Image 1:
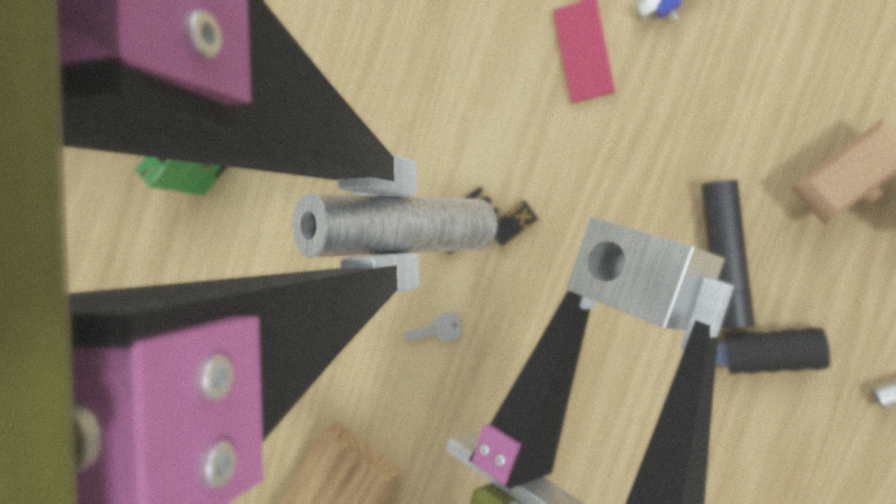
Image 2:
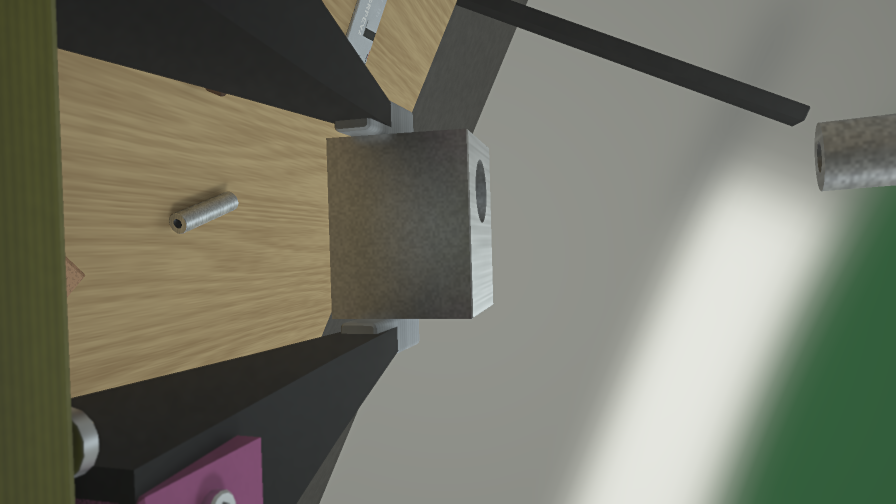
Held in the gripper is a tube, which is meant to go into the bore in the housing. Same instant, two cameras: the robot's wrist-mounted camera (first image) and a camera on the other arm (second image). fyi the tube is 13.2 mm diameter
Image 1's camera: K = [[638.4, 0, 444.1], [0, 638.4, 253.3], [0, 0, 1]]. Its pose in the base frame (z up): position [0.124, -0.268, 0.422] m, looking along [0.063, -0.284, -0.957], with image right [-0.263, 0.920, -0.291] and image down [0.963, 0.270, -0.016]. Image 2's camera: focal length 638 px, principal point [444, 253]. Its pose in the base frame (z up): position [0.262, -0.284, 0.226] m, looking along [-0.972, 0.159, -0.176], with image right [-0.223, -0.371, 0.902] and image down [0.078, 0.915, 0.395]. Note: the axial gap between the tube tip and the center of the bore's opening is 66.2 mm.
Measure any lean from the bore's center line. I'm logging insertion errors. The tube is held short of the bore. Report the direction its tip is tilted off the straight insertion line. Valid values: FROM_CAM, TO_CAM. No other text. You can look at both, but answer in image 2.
FROM_CAM
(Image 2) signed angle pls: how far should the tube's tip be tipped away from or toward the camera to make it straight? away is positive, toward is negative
-10°
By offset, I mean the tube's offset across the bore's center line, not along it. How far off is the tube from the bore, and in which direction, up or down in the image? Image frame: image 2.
3.5 mm up
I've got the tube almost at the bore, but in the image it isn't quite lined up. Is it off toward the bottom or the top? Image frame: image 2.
top
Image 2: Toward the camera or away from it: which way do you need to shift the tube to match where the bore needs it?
Toward
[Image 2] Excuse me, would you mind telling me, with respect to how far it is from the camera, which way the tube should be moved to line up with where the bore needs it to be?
Nearer the camera
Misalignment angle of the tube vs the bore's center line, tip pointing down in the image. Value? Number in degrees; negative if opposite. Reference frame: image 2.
3
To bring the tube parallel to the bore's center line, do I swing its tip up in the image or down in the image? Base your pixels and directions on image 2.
up
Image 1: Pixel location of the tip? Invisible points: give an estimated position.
[477, 224]
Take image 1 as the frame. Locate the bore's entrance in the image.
[606, 261]
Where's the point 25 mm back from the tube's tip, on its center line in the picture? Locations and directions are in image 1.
[404, 225]
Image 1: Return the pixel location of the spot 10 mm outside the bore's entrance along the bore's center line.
[591, 257]
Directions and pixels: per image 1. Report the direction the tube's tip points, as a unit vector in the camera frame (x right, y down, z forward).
[0.72, -0.04, 0.70]
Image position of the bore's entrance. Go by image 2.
[481, 191]
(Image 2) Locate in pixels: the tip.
[819, 157]
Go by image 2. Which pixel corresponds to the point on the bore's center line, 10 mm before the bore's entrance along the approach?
[527, 189]
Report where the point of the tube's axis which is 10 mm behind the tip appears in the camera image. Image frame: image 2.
[880, 151]
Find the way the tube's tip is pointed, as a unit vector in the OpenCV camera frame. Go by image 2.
[-0.92, 0.05, 0.40]
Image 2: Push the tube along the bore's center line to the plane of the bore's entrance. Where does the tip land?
[481, 174]
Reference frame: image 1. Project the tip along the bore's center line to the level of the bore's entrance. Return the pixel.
[597, 256]
